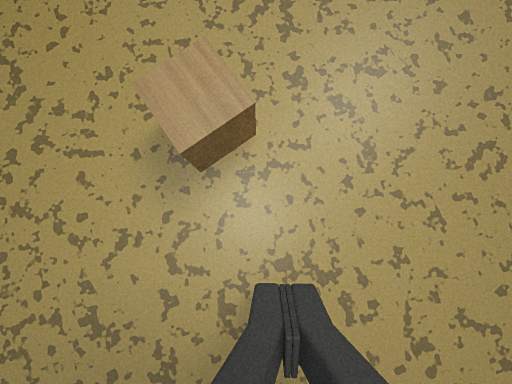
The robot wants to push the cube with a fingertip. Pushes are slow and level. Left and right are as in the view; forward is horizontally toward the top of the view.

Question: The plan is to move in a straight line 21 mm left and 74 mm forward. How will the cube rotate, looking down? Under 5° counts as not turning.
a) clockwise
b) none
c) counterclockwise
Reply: c

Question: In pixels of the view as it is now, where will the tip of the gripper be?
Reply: (234, 121)

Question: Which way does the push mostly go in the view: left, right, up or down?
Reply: up

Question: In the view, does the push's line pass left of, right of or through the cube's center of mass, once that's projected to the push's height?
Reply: Right of it
